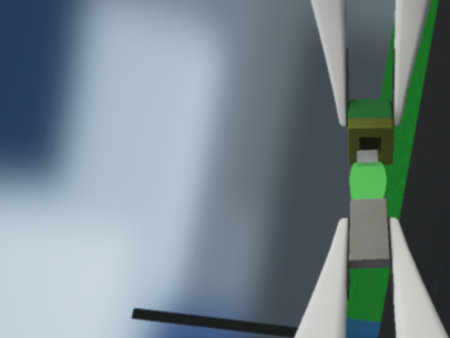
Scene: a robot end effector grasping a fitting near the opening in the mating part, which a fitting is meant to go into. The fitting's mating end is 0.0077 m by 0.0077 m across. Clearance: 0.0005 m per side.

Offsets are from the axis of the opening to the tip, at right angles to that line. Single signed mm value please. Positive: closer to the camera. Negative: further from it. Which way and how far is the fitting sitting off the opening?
0.8
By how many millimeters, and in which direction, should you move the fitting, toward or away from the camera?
0.8 mm away from the camera
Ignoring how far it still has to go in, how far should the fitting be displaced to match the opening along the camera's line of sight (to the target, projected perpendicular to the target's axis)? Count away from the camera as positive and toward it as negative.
+0.8 mm
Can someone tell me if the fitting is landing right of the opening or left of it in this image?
It's landing left of it.
